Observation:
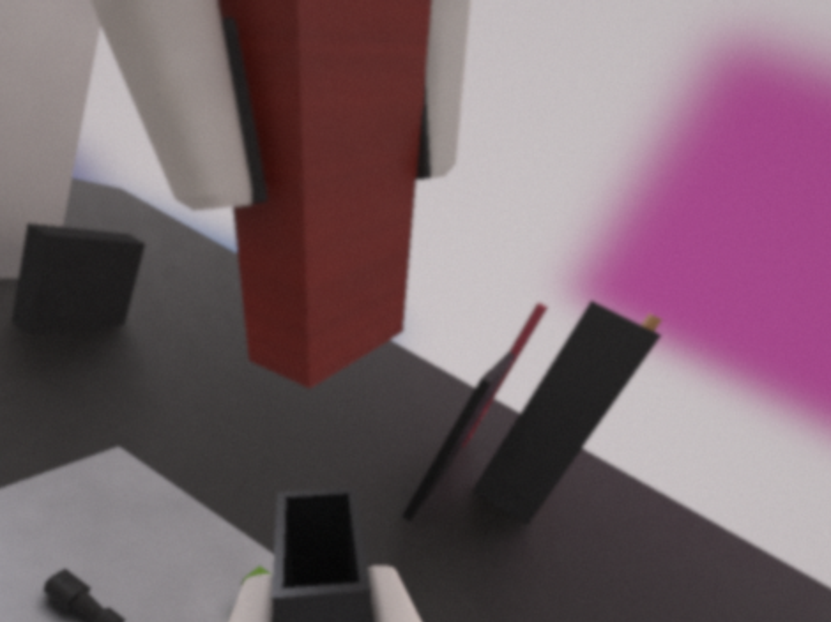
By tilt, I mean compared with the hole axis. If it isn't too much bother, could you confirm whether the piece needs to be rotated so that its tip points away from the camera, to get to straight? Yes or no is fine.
No

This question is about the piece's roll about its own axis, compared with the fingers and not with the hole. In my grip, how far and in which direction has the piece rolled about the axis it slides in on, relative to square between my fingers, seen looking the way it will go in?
13° counterclockwise

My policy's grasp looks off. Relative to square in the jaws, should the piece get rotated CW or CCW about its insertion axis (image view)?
CW

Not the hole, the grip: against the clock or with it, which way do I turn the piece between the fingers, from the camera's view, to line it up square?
with

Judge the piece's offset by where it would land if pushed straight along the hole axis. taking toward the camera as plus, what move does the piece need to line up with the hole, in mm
+6 mm

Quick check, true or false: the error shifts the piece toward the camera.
False

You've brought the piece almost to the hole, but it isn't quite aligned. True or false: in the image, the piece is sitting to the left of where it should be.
False

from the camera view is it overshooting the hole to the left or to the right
to the right

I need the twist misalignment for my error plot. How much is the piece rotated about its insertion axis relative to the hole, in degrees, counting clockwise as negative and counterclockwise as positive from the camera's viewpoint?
-43°

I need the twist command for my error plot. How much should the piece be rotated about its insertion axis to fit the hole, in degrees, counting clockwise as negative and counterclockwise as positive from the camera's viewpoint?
43°

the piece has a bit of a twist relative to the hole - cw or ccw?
cw
